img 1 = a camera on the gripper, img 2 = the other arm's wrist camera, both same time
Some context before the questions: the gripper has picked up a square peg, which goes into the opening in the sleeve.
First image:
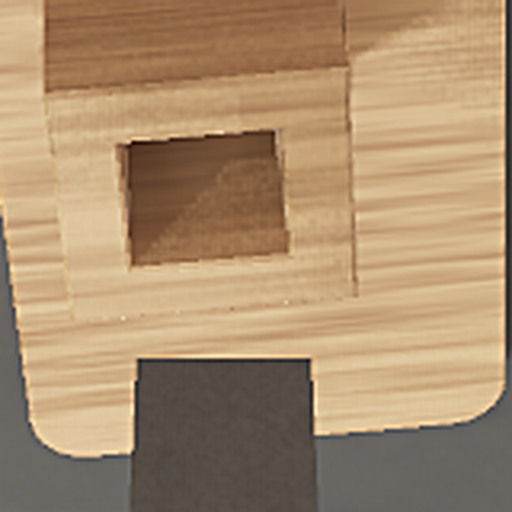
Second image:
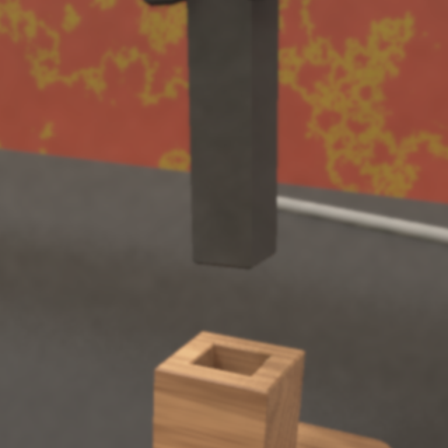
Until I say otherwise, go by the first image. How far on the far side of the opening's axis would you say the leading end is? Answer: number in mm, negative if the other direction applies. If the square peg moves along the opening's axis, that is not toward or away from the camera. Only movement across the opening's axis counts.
1

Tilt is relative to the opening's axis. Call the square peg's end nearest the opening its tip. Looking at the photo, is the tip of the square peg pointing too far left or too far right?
It's pointing too far right.

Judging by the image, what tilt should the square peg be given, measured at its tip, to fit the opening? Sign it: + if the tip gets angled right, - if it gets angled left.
-4°

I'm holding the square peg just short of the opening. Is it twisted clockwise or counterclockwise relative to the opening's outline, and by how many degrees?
Clockwise, 3 degrees.

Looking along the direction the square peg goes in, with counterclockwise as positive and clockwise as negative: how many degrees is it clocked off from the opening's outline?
-3°

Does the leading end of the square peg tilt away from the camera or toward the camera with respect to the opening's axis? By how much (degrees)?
0°

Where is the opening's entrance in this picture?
[206, 202]

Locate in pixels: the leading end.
[224, 413]

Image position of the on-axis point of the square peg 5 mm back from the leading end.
[224, 474]

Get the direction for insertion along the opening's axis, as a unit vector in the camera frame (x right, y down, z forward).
[-0.06, -0.49, 0.87]

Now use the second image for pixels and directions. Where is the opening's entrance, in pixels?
[231, 358]

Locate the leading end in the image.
[235, 260]

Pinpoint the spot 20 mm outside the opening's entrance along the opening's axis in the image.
[237, 252]

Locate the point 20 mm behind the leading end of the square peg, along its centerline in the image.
[234, 142]

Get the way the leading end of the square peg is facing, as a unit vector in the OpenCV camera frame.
[0.05, 0.94, 0.34]

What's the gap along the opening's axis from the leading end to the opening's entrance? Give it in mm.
19 mm

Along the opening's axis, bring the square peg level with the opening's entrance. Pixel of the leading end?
[229, 360]

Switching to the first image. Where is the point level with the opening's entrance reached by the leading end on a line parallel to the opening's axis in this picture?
[207, 214]
